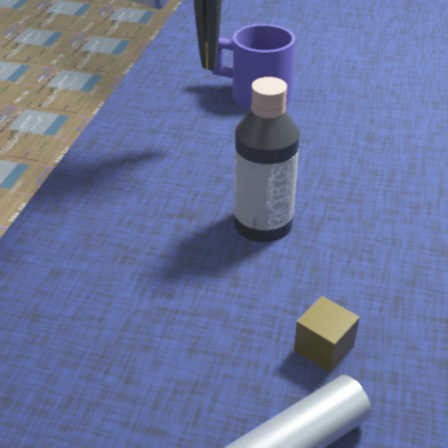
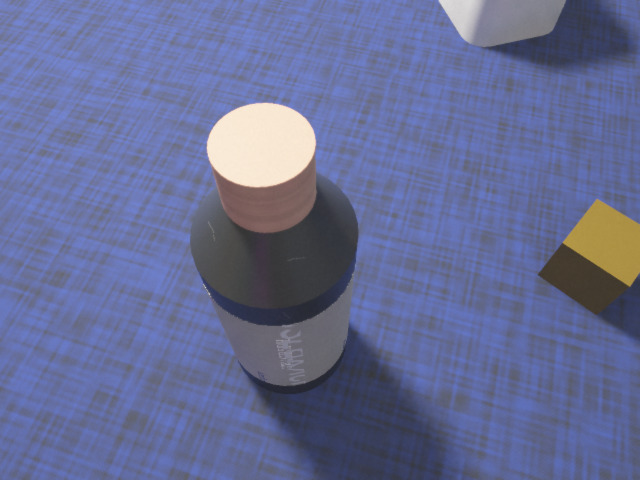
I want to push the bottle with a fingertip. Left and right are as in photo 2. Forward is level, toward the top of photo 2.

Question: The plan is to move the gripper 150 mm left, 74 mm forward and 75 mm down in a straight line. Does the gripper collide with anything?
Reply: Yes.
